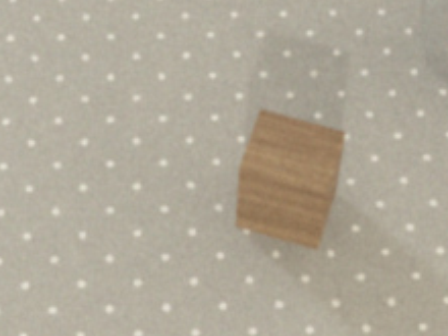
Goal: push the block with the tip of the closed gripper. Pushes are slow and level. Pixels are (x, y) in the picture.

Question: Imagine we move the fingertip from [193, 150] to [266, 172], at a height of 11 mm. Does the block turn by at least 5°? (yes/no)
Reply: yes

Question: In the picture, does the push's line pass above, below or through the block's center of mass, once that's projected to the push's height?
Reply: Above it

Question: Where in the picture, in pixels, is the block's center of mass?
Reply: [289, 180]

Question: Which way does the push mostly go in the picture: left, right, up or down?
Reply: right
